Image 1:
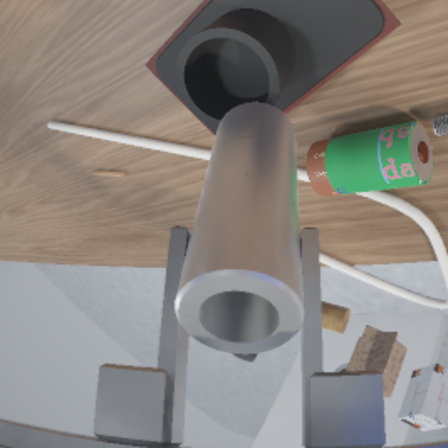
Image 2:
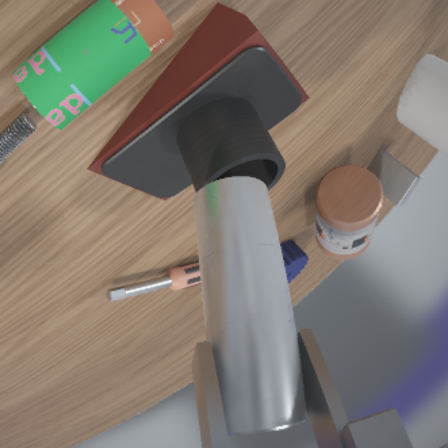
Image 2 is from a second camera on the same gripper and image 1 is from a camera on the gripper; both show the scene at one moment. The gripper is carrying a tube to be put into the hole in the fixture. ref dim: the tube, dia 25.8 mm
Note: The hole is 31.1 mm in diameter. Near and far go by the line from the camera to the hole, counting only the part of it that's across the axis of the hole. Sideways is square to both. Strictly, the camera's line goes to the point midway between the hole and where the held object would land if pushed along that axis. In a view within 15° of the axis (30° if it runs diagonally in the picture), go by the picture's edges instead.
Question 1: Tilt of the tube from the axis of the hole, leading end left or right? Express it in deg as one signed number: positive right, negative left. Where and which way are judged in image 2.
+11
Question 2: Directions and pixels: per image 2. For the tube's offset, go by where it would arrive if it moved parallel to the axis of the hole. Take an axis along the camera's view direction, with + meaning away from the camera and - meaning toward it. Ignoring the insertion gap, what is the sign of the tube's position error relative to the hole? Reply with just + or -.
-
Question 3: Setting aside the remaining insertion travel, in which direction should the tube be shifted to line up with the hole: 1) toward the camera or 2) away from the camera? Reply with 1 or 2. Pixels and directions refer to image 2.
2
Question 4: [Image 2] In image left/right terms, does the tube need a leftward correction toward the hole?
No
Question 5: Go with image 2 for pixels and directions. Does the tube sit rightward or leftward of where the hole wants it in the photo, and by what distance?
Leftward, 6 mm
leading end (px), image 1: (255, 138)
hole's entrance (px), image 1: (225, 81)
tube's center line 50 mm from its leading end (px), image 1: (246, 238)
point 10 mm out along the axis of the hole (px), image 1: (216, 92)
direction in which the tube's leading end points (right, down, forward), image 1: [0.00, -0.51, 0.86]
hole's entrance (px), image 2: (243, 183)
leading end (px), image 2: (230, 197)
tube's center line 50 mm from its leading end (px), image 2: (251, 345)
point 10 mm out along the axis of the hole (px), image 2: (252, 204)
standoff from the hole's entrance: 12 mm
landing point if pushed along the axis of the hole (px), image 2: (218, 169)
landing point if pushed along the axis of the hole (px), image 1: (265, 121)
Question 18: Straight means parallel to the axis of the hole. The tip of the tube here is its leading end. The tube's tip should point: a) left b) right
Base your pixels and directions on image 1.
b
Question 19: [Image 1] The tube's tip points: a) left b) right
a
